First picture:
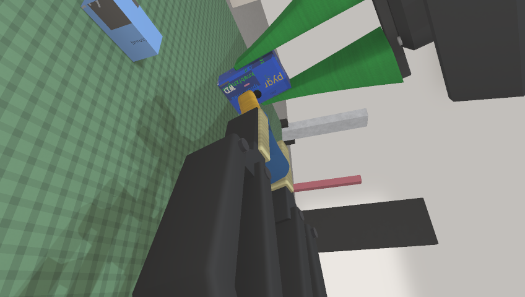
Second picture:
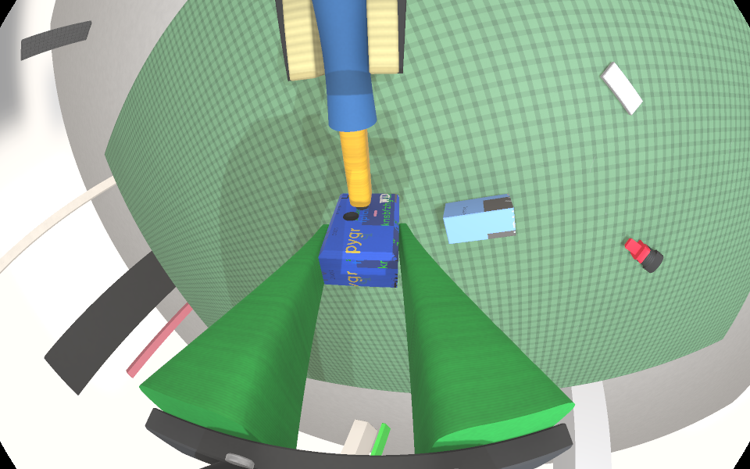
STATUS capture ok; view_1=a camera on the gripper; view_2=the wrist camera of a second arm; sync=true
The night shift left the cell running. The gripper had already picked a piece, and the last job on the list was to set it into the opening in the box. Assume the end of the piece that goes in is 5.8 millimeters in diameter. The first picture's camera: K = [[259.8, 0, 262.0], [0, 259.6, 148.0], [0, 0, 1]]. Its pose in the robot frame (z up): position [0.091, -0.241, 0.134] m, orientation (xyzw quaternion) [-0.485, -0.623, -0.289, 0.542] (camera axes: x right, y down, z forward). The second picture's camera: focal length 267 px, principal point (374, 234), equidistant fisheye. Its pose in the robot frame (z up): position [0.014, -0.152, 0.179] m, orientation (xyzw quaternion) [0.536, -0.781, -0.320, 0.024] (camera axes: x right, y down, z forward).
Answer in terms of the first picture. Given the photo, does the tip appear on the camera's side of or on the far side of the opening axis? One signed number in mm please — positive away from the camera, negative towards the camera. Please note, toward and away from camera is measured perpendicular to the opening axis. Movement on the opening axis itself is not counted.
+1
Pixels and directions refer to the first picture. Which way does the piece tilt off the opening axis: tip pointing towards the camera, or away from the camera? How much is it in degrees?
away, 6 degrees
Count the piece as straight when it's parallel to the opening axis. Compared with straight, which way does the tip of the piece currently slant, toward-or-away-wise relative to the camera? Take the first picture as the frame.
Away from the camera
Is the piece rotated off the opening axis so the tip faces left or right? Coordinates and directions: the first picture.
left
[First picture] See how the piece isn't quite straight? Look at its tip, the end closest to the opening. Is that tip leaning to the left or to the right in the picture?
Left
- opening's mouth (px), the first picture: (257, 94)
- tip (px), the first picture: (245, 95)
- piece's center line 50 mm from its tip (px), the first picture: (258, 130)
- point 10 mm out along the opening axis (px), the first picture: (257, 101)
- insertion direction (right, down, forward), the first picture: [-0.01, -0.64, 0.77]
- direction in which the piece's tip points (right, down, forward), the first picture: [-0.19, -0.55, 0.81]
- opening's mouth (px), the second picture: (350, 216)
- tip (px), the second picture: (362, 205)
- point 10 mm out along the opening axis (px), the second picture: (348, 194)
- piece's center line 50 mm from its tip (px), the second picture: (349, 91)
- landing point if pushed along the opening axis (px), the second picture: (362, 207)
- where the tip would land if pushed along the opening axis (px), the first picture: (245, 94)
